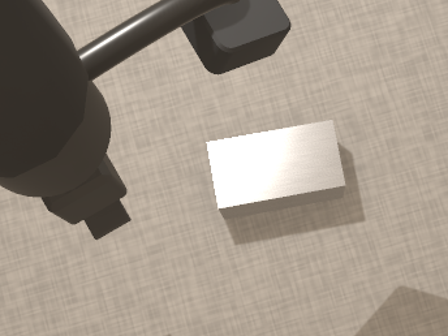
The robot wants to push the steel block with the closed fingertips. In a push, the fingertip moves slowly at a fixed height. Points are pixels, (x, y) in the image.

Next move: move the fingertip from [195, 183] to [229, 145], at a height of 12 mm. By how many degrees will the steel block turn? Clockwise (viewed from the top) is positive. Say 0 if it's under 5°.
22
